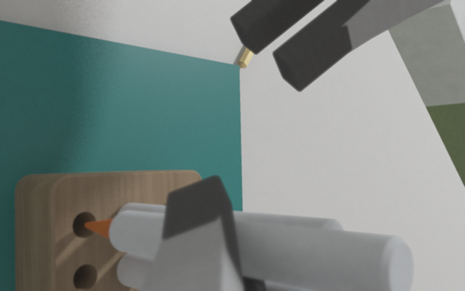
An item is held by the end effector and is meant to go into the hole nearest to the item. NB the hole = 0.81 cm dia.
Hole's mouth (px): (84, 225)
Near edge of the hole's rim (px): (72, 223)
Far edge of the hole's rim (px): (96, 226)
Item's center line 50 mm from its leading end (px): (198, 241)
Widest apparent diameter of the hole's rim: 27 px
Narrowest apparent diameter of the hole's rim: 23 px
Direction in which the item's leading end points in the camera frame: [-0.72, 0.04, 0.69]
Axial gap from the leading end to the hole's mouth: 1 mm
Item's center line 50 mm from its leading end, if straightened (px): (197, 242)
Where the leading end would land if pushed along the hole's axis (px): (84, 224)
